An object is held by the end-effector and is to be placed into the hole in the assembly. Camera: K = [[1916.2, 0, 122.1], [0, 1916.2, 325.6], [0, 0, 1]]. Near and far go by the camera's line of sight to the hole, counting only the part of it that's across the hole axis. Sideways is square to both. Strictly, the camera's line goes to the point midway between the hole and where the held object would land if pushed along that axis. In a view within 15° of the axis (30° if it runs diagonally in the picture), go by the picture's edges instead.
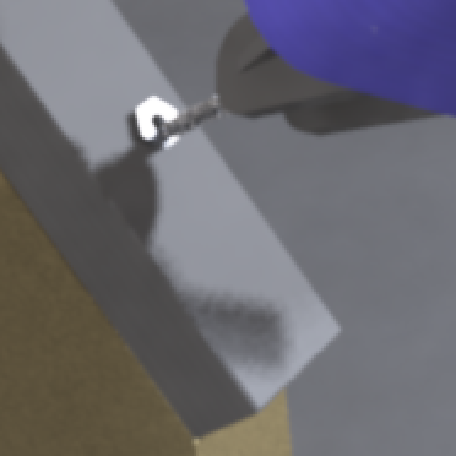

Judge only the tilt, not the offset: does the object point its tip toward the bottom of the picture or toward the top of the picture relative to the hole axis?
up
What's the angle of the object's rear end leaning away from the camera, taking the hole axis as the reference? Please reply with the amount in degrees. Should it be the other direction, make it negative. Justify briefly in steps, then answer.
If it were straight, the object would be seen about 43° from end-on
It's seen about 51° from end-on
Its rear end leans 51 - 43 = 8° further from the camera, so its tip points nearer to the camera
=> 8
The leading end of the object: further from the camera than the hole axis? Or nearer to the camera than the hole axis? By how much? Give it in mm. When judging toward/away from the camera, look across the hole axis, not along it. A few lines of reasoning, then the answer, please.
Tip at (169, 129), hole at (159, 122)
Gap along the axis ≈ 0.4 mm
Pushed straight in, it lands at (168, 130)
Its miss has a component of 3.6 px further from the camera
Scale that way ≈ 3.75 px/mm
Offset = 3.6 / 3.75 = 1.0 mm
=> 1.0 mm further
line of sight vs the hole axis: 43°
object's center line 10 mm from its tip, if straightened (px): (199, 110)
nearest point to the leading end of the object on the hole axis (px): (160, 121)
